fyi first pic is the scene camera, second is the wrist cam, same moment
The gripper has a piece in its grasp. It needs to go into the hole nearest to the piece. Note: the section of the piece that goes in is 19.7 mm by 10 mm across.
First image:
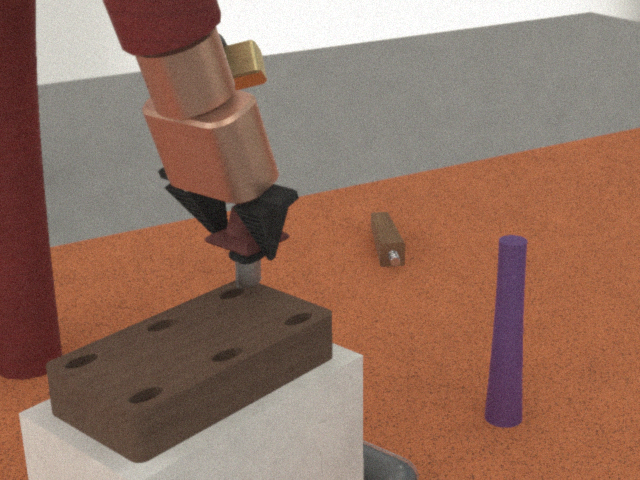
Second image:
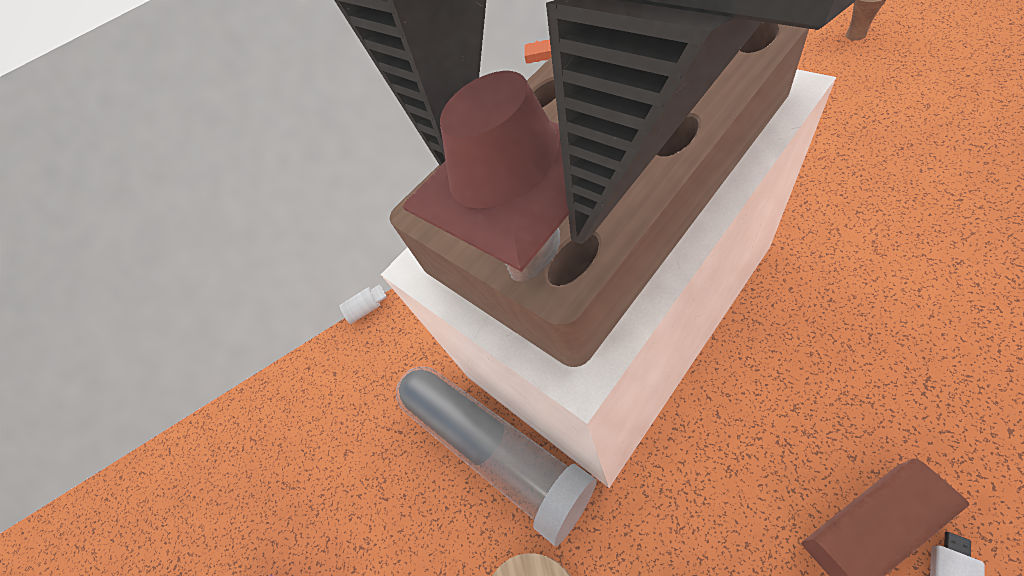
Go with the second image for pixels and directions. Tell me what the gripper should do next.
Shift the piece 9.9 mm to the right. Then push it straight in.
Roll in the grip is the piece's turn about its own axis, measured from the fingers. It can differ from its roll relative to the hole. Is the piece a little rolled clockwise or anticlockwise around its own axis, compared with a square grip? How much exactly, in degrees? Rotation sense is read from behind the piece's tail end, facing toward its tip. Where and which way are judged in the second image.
0 degrees
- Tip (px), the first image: (248, 283)
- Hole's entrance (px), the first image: (233, 292)
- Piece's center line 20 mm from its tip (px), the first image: (247, 253)
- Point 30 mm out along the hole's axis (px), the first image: (230, 247)
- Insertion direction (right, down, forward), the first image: [0.02, 0.93, 0.38]
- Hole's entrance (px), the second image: (573, 257)
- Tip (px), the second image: (536, 255)
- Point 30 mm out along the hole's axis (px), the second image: (557, 182)
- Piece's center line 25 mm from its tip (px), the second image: (514, 194)
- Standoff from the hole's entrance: 5.4 mm
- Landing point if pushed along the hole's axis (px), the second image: (539, 266)
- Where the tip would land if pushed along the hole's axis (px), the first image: (249, 291)
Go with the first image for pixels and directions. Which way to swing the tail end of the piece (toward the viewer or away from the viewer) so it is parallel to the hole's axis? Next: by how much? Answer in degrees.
0 degrees
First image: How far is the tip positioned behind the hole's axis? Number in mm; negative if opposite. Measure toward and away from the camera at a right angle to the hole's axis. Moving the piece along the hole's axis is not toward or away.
+0.4
